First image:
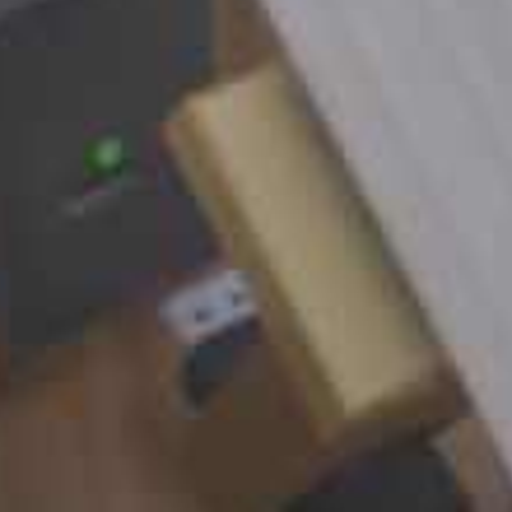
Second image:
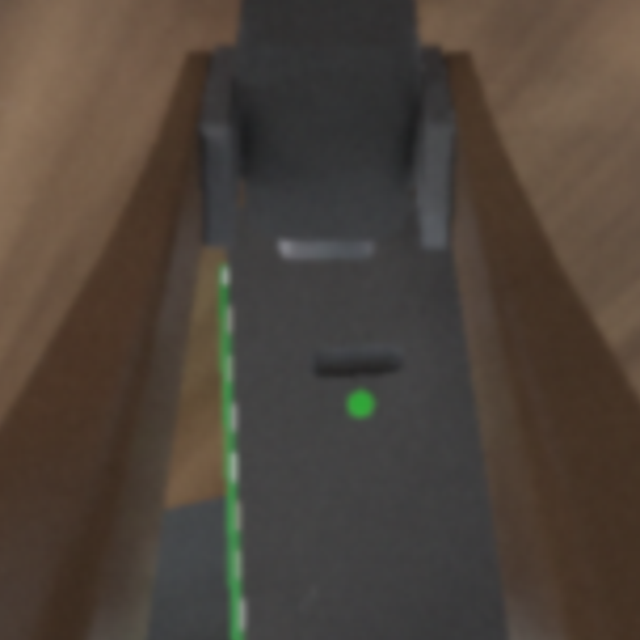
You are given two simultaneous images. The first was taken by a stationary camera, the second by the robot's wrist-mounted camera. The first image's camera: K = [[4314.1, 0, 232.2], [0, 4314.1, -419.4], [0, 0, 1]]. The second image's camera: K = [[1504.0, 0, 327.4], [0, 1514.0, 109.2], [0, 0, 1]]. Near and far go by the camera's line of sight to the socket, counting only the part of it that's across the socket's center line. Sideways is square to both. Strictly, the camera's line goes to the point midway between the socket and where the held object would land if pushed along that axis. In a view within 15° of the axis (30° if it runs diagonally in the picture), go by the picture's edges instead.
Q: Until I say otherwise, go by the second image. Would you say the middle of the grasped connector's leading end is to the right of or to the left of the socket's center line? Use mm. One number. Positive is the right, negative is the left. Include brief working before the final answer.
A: Leading end at (327, 246), socket at (356, 361)
Gap along the axis ≈ 10.3 mm
Pushed straight in, it lands at (327, 304)
Its miss has a component of 29.9 px to the left
Scale that way ≈ 10.97 px/mm
Offset = 29.9 / 10.97 = 2.7 mm
Answer: -2.7
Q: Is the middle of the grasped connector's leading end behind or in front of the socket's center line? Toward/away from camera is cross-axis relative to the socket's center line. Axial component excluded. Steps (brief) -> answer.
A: The second image: leading end at (327, 246), socket at (356, 361)
The first image: leading end at (198, 292), socket at (110, 184)
Let g be the gap along the axis, d the offset away from the second image's camera, and s the offset to the right in the second image
s ≈ -2.7 mm
In the second image it looks 9.6 mm out along the axis: 0.45 g + 0.89 d + 0.02 s = 9.6
In the first image it looks 12.0 mm out along the axis: 0.81 g + 0.51 d - 0.28 s = 12.0
Solving: g = 10.3 mm, d = 5.6 mm
Answer: behind
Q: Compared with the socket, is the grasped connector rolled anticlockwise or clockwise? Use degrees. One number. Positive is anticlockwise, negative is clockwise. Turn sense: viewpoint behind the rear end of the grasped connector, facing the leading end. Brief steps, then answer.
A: Across its leading end, its midline runs from (280, 246) to (374, 246)
Matched to the socket, that would run from (280, 249) to (374, 243)
So it's rolled about 4° clockwise
Answer: -4
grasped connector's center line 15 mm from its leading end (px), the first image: (294, 405)
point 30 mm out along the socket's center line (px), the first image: (303, 409)
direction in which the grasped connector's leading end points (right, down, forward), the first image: [-0.55, -0.53, 0.65]
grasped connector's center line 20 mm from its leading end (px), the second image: (327, 111)
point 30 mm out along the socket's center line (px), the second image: (362, 175)
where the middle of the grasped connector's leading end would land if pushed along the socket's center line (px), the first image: (134, 218)
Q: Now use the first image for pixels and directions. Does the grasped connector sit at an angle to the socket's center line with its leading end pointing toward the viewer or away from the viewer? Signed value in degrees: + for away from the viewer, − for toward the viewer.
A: 0
